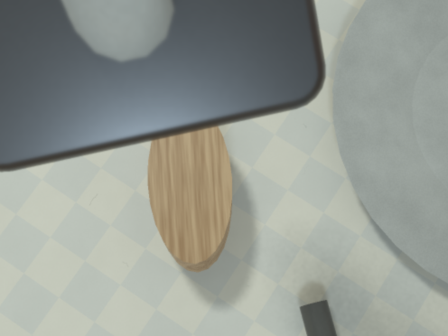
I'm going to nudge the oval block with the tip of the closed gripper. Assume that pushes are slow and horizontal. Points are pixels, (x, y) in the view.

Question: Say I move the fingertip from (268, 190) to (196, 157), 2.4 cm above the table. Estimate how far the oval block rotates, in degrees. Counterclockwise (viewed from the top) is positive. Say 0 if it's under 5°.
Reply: 29
